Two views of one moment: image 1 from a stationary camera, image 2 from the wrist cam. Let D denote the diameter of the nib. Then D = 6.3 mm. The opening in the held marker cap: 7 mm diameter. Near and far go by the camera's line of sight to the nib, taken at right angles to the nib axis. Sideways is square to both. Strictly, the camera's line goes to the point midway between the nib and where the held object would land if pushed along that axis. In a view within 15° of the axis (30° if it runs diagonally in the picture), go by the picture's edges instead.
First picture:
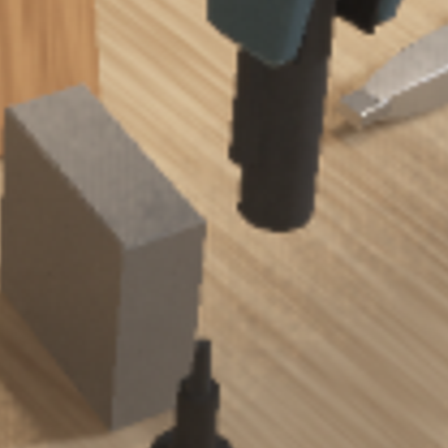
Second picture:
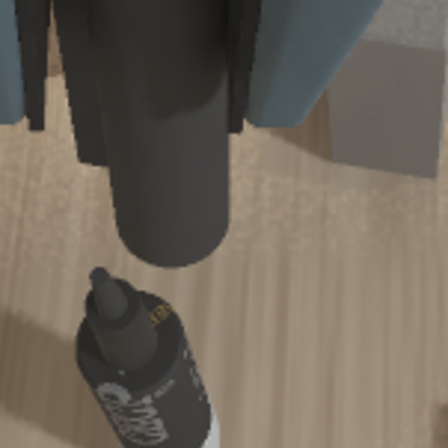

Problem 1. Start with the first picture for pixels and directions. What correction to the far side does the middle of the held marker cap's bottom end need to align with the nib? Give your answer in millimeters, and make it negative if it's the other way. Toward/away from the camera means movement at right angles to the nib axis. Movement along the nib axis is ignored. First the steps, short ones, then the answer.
The first picture: bottom at (275, 212), nib at (203, 342)
The second picture: bottom at (172, 216), nib at (99, 275)
Let g be the gap along the axis, d the offset away from the first picture's camera, and s the offset to the right in the first picture
s ≈ 7.5 mm
In the first picture it looks 17.6 mm out along the axis: 0.72 g + 0.69 d - 0.01 s = 17.6
In the second picture it looks 7.7 mm across the axis (right is positive): 0.96 d + 0.27 s = 7.7
Solving: g = 18.9 mm, d = 5.9 mm
Final answer: -5.9
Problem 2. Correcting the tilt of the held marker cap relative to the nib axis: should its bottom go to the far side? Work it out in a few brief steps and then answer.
If it were straight, the held marker cap would be seen about 50° from end-on
It's seen about 56° from end-on
Its tail end leans 56 - 50 = 6° to the far side, so its bottom points to the near side
Final answer: yes
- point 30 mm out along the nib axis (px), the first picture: (220, 167)
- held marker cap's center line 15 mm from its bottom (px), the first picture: (285, 113)
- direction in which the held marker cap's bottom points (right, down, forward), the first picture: [-0.06, 0.88, 0.47]
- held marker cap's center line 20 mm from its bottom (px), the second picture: (164, 96)
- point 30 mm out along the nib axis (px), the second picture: (41, 148)
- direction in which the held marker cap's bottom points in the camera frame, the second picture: [-0.01, 0.59, 0.81]
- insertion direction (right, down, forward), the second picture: [0.07, 0.52, 0.85]
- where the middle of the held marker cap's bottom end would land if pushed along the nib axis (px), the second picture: (195, 289)
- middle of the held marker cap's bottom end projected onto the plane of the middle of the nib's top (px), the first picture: (262, 318)
